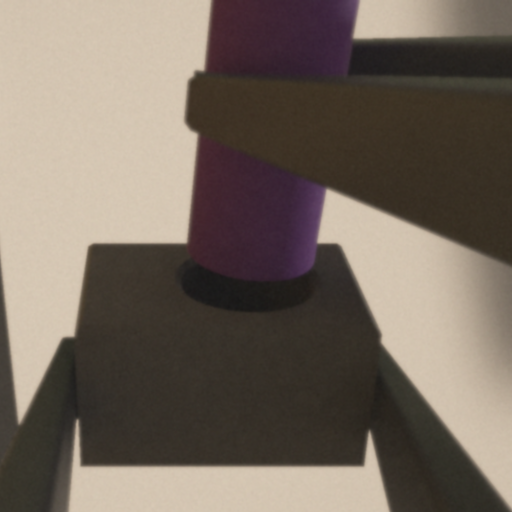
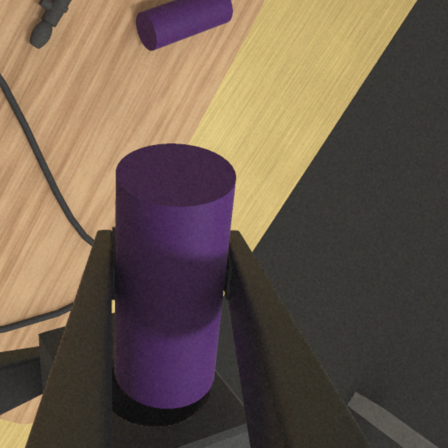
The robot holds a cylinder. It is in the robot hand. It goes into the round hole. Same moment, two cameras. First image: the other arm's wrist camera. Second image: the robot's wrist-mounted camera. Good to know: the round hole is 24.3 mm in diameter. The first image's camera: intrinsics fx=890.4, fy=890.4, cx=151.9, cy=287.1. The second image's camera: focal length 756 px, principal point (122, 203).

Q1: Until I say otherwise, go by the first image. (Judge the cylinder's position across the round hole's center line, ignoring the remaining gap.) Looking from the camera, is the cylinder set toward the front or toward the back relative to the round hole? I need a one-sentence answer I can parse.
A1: It is set toward the back.
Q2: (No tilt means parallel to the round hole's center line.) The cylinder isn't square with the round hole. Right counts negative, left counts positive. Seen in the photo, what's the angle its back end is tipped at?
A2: -4°
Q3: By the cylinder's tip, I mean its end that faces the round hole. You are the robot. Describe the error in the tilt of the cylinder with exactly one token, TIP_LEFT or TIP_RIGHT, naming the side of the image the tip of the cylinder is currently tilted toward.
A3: TIP_LEFT
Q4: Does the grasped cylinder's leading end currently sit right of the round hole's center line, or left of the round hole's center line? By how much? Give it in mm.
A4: Right, 0.3 mm
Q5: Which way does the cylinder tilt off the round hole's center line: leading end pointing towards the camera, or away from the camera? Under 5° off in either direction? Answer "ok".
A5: ok
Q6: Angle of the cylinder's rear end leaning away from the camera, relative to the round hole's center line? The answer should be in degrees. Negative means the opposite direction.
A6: -1
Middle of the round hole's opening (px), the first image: (247, 277)
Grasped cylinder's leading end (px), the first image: (250, 251)
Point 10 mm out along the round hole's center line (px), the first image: (249, 227)
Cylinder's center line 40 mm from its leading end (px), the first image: (280, 29)
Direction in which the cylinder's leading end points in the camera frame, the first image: [-0.07, 0.88, 0.47]
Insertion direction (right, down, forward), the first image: [0.00, 0.89, 0.45]
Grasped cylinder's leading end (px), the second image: (164, 369)
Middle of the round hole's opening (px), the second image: (153, 384)
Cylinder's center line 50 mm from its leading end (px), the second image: (174, 190)
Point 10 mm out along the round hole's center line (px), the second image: (154, 352)
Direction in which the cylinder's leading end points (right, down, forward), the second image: [-0.01, 0.83, 0.56]
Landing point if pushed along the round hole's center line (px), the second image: (163, 383)
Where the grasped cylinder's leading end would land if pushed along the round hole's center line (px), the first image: (248, 272)
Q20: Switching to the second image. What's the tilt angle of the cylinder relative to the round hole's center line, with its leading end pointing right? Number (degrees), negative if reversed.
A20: -1
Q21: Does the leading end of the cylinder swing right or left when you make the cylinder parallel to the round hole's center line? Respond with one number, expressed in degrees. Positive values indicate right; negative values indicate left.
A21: 1
